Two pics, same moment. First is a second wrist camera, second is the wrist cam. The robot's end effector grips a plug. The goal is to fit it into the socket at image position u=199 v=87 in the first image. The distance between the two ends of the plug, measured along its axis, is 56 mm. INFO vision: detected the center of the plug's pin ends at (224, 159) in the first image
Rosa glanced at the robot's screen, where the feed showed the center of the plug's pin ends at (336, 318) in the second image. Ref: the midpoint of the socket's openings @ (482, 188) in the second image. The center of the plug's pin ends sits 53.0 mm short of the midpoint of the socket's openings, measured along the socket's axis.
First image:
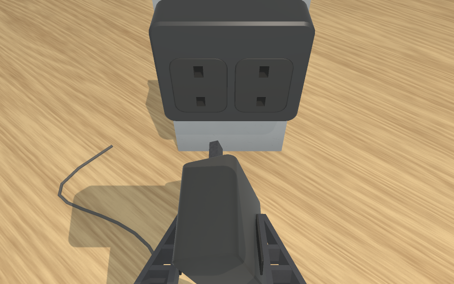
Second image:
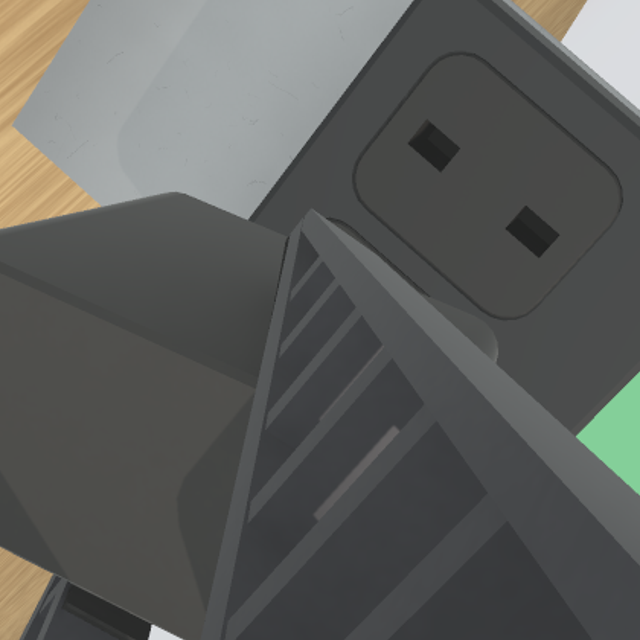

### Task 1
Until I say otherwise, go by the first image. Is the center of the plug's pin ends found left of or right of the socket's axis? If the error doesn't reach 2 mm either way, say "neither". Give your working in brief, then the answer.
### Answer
Tip at (224, 159), socket at (199, 87)
Gap along the axis ≈ 53.0 mm
Pushed straight in, it lands at (224, 87)
Its miss has a component of 25.1 px right
Scale that way ≈ 1.73 px/mm
Offset = 25.1 / 1.73 = 14.5 mm
So: Right
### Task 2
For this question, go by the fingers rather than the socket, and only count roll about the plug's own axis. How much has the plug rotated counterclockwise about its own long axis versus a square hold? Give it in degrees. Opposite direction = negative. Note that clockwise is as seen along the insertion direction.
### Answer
19
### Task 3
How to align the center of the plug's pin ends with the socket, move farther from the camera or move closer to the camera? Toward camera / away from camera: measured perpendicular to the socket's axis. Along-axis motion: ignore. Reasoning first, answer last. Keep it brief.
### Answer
Tip at (224, 159), socket at (199, 87)
Gap along the axis ≈ 53.0 mm
Pushed straight in, it lands at (224, 87)
Its miss has a component of 1.8 px closer to the camera
Scale that way ≈ 1.35 px/mm
Offset = 1.8 / 1.35 = 1.3 mm
So: Farther
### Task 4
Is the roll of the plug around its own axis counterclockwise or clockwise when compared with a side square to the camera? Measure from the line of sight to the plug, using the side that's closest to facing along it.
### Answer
Counterclockwise
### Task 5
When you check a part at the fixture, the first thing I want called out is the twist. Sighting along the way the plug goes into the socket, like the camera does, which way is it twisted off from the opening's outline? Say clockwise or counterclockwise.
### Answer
counterclockwise
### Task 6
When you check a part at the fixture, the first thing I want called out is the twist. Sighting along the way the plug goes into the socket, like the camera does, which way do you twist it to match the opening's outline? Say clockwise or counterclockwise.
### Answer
clockwise
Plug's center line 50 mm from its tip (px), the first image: (223, 264)
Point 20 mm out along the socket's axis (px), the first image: (197, 111)
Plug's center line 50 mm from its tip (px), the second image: (151, 447)
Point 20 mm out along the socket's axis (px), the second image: (459, 201)
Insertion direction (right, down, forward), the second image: [0.28, -0.23, 0.93]
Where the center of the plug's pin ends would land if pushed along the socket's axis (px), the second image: (429, 254)
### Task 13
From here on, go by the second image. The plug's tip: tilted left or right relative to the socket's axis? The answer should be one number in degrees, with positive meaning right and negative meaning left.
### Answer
0
